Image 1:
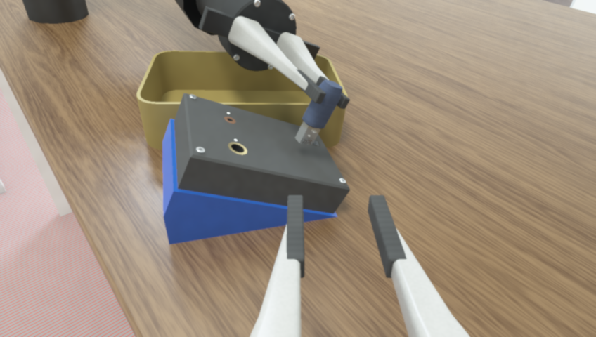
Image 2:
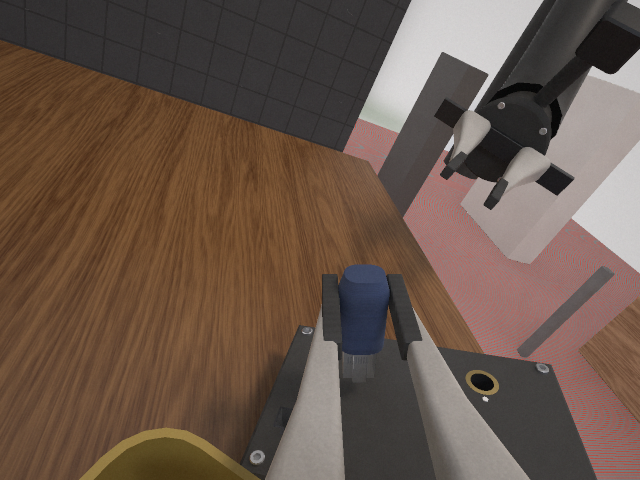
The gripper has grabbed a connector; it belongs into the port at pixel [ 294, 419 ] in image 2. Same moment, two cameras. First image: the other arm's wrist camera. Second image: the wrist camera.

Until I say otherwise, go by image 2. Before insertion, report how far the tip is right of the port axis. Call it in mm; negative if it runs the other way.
23

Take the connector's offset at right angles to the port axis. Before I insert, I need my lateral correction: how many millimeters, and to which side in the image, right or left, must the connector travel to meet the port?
23 mm, left

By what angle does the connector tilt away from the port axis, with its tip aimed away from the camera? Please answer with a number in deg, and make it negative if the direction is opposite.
2

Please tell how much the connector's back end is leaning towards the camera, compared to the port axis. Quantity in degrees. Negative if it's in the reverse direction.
2

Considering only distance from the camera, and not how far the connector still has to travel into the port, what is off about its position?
It is too far from the camera

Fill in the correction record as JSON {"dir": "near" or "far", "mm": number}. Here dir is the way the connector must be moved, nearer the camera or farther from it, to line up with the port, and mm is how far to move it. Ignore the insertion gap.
{"dir": "near", "mm": 15}

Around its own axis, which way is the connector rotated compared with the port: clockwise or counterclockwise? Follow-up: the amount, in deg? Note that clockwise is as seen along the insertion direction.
Counterclockwise, 13°

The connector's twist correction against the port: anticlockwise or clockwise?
The twist correction is clockwise.
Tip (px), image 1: (303, 141)
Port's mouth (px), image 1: (312, 142)
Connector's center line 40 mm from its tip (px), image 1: (330, 90)
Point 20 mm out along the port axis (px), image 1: (324, 120)
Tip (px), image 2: (357, 371)
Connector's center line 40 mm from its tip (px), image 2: (364, 285)
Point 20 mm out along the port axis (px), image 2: (292, 379)
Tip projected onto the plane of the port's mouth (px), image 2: (356, 387)
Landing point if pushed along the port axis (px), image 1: (297, 151)

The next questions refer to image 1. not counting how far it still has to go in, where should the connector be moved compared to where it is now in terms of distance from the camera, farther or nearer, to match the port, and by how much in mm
farther, 27 mm

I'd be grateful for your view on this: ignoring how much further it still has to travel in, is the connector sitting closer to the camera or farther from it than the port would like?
closer

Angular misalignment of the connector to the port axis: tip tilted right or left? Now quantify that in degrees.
Right, 2°
